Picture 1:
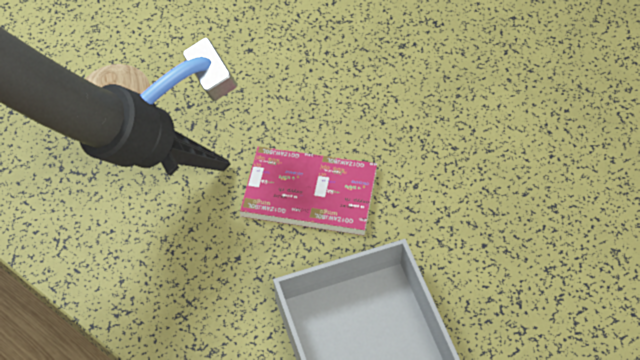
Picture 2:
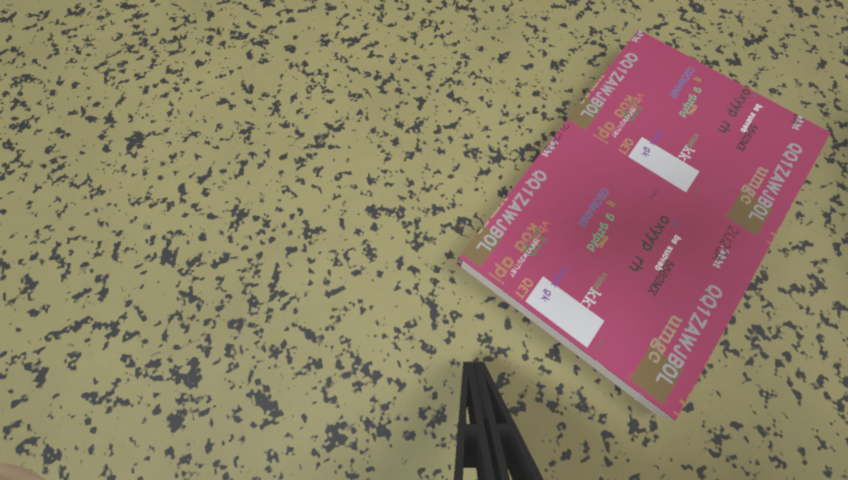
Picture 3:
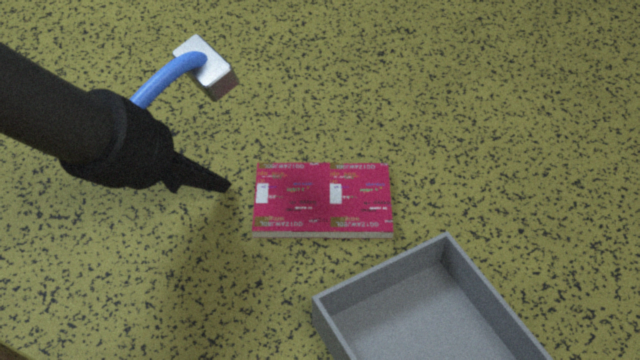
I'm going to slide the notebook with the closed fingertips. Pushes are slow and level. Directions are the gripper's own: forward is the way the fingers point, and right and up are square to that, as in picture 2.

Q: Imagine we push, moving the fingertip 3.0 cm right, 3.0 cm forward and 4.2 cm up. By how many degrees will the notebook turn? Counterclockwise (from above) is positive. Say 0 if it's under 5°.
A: -12
